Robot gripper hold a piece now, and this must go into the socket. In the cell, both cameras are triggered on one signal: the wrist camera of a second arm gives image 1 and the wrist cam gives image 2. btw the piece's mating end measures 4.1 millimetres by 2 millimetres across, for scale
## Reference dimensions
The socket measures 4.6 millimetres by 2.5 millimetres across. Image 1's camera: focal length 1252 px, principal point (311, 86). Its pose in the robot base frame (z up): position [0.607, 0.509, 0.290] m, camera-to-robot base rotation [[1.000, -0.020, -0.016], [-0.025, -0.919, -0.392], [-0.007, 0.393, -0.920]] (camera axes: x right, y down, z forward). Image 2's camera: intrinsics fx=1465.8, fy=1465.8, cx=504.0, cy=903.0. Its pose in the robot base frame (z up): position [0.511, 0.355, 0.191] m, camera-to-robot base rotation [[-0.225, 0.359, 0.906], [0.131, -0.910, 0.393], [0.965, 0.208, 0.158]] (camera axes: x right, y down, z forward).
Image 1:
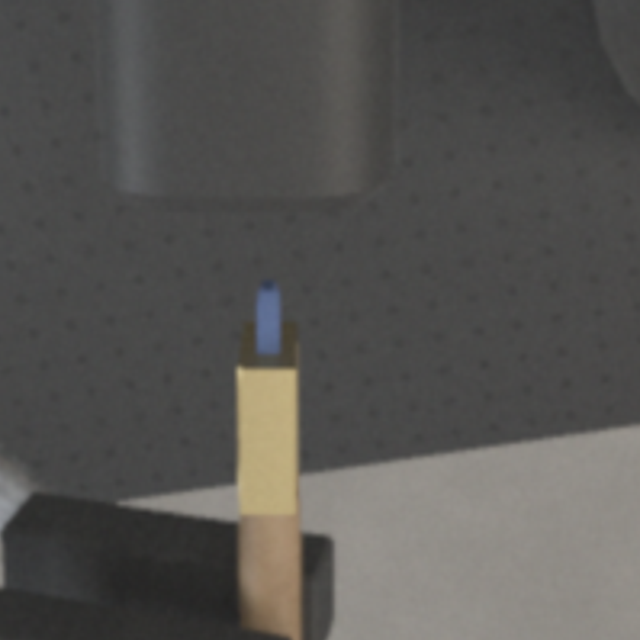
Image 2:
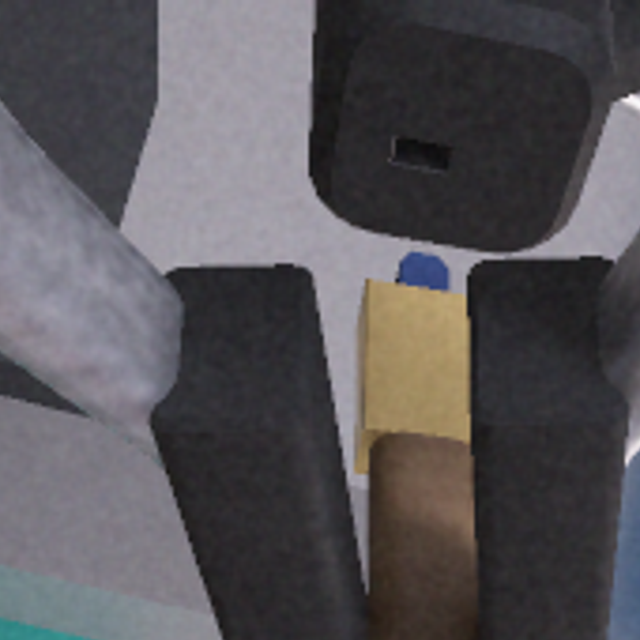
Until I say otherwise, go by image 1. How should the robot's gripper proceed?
It's lined up and straight, so push it straight in.
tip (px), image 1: (268, 285)
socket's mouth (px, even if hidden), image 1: (269, 162)
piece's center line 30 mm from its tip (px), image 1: (270, 575)
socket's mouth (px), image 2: (421, 155)
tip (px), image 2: (423, 258)
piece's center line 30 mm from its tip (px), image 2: (424, 568)
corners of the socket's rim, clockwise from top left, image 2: (396, 137), (451, 148), (445, 173), (391, 163)
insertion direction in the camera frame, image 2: [-0.02, -0.92, 0.39]
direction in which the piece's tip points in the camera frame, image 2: [-0.03, -0.92, 0.39]
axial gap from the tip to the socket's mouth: 11.6 mm
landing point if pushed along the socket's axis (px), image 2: (422, 153)
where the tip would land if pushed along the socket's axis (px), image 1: (267, 162)
